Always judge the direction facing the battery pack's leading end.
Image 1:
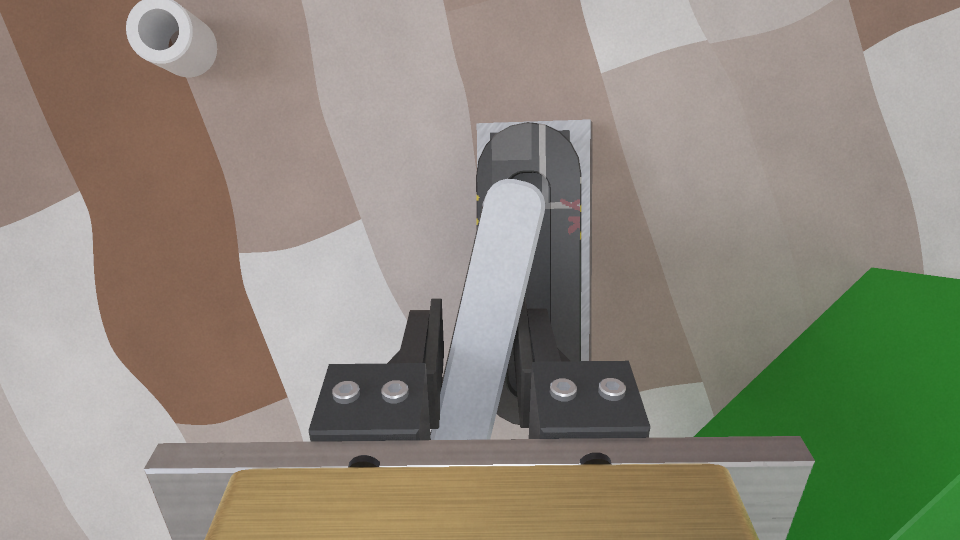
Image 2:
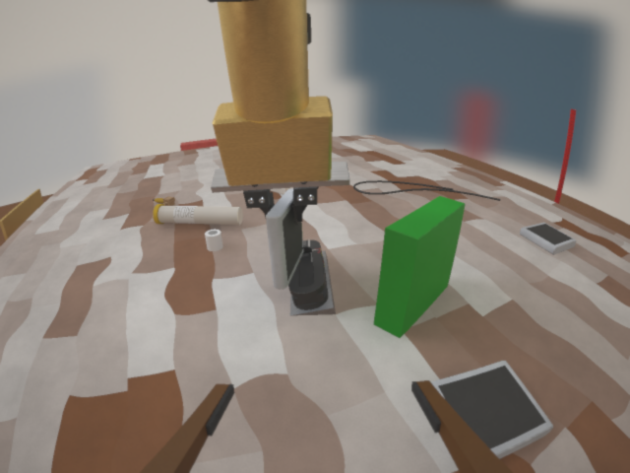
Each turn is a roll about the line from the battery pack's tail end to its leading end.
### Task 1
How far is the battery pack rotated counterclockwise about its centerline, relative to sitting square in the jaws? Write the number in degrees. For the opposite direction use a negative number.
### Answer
13.6
